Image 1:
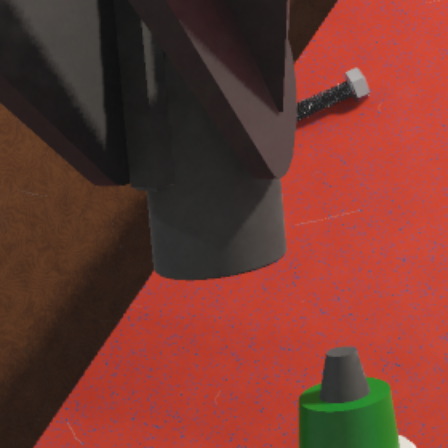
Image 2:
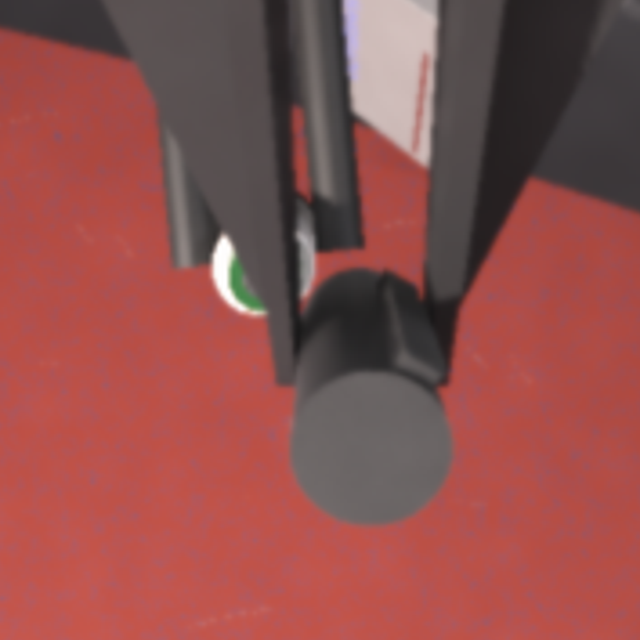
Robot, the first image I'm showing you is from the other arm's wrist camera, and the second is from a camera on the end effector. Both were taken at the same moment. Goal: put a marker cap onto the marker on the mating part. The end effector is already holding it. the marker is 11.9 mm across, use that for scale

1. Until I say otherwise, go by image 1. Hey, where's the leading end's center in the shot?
(221, 260)
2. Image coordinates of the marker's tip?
(341, 351)
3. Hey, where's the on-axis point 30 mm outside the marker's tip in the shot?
(319, 95)
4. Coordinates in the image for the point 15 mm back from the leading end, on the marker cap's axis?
(210, 137)
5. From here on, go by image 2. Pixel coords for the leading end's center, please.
(358, 322)
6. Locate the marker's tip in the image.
(260, 287)
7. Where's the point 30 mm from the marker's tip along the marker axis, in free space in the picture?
(247, 349)
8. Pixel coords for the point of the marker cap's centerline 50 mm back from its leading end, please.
(370, 439)
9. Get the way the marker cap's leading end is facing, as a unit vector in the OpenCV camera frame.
[-0.09, -0.33, 0.94]
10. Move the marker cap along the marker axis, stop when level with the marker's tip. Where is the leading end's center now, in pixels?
(356, 301)
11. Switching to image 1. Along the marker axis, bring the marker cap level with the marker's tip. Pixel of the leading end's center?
(228, 351)
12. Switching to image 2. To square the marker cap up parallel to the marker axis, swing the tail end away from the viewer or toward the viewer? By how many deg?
away, 3°
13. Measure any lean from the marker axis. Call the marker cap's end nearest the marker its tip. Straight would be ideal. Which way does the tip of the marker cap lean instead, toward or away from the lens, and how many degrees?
Away from the lens, 3°
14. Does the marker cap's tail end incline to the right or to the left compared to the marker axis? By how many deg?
left, 1°
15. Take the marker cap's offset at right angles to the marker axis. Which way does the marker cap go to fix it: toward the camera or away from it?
Toward the camera, 1.6 mm.
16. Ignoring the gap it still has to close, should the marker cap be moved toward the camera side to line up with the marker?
Yes
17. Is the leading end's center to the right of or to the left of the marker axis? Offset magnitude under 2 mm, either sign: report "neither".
right
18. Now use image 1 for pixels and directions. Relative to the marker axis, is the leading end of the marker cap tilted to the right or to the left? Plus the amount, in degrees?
right, 1°
